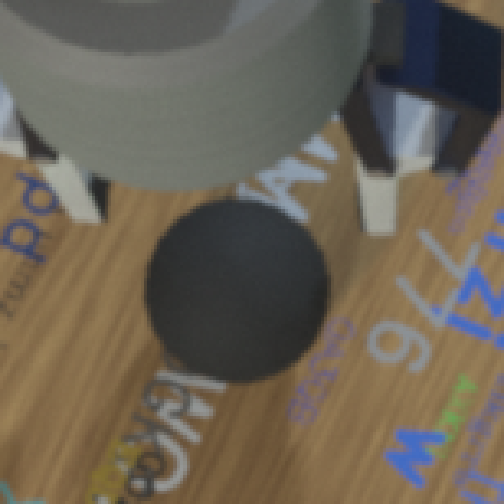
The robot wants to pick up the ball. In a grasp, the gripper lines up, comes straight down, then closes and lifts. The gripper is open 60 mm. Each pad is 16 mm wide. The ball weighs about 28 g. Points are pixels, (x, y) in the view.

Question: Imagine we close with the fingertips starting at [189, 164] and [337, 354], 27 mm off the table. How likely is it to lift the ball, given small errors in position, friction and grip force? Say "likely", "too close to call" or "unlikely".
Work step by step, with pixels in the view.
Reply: Way in: clear.
The fingers overlap it by 18 mm from their tips.
Width at the pads: 42 mm
Once gripped, the pads press on it about 10° from head-on.
Weight: about 28 g
Center of mass: [237, 290], 9 mm horizontally from the middle of where it's gripped
The pads can hold that.
Answer: likely
